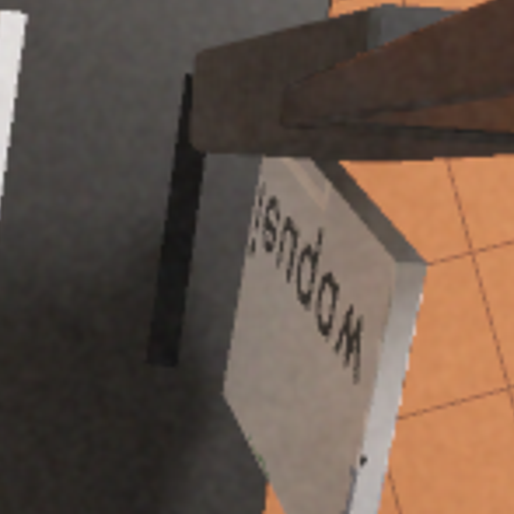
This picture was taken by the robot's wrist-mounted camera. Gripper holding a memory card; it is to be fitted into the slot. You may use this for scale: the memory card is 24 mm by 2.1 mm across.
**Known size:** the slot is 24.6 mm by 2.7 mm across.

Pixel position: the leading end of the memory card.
(258, 255)
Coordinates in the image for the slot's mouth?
(181, 220)
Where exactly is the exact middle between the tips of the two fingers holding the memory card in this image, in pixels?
(277, 360)
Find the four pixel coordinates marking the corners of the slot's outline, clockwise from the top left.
(185, 73), (216, 78), (176, 368), (145, 363)
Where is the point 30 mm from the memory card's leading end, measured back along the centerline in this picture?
(368, 424)
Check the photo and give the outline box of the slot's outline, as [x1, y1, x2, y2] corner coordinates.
[145, 73, 216, 368]
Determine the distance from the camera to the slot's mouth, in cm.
16.1 cm
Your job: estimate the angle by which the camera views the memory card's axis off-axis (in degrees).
25.7 degrees
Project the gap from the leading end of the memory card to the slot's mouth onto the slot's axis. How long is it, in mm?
Hard to tell from nearly end-on: probably 5 to 23 mm. A look from the side would settle it.
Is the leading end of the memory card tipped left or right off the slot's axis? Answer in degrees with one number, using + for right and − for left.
-1.8
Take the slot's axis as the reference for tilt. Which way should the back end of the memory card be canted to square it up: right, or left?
It should be canted left.
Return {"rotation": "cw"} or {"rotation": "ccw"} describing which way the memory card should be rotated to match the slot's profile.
{"rotation": "cw"}
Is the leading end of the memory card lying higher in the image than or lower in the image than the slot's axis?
lower
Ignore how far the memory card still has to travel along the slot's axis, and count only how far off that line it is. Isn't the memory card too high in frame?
No
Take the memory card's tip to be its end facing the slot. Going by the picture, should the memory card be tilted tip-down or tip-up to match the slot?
tip-down
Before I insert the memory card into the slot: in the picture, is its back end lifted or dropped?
Dropped
